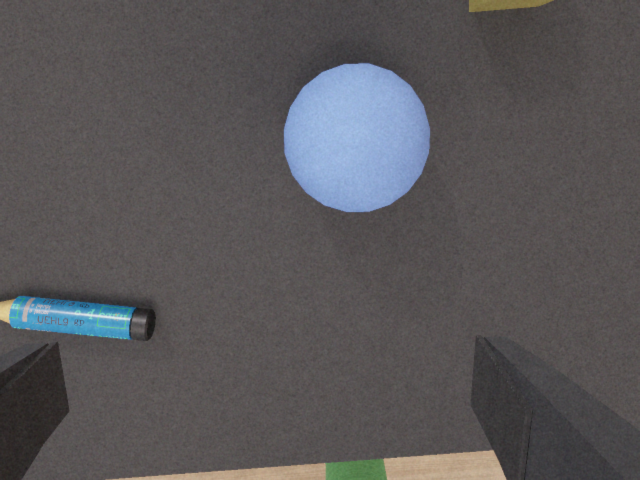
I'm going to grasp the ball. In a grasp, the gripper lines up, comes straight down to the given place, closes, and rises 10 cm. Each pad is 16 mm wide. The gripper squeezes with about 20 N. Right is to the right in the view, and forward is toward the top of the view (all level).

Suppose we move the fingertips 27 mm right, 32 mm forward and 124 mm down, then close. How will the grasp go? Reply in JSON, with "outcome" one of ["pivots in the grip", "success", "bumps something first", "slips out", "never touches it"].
{"outcome": "success"}

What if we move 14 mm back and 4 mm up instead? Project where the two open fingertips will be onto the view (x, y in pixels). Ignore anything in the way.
[64, 449] and [472, 442]
